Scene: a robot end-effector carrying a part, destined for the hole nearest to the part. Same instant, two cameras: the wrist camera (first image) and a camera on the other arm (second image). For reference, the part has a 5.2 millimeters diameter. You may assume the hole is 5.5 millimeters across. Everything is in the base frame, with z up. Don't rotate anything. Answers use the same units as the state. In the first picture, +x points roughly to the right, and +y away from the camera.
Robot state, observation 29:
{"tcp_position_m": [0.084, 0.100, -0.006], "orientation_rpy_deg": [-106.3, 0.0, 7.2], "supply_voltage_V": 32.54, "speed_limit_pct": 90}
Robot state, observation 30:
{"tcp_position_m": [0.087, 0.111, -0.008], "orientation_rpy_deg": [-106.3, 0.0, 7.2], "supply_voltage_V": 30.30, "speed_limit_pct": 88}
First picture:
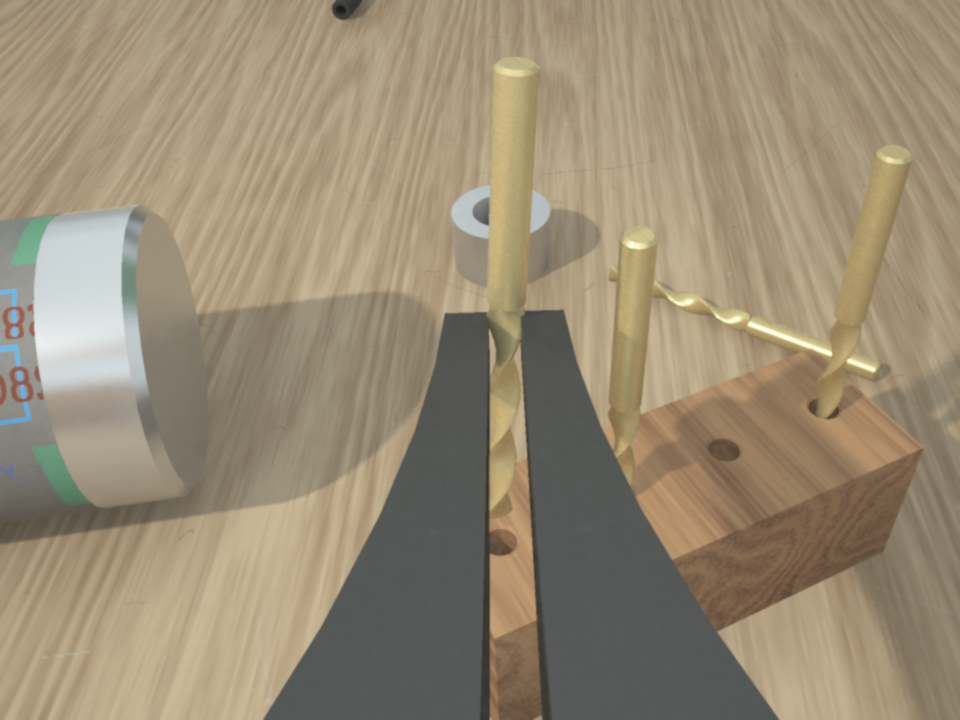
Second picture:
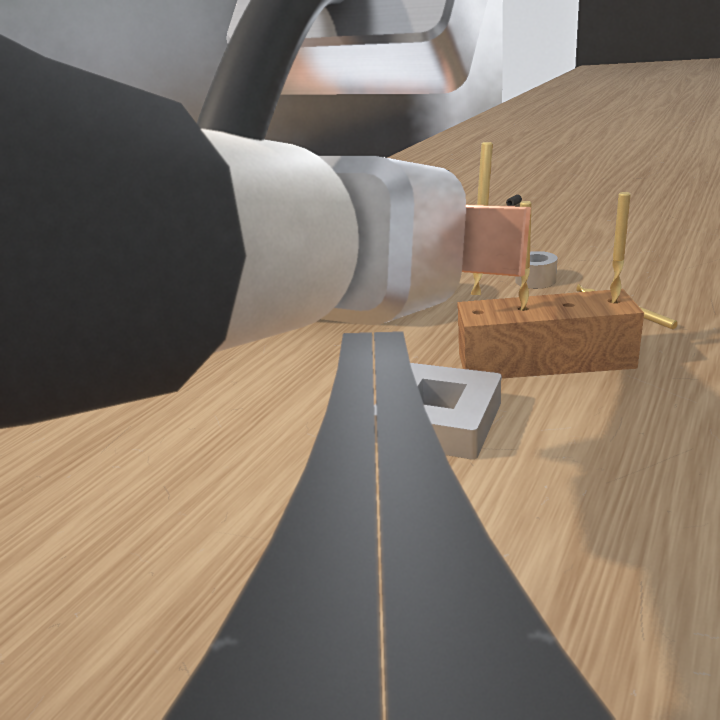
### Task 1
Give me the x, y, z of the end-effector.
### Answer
[0.087, 0.111, -0.008]
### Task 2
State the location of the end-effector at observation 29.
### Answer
[0.084, 0.100, -0.006]
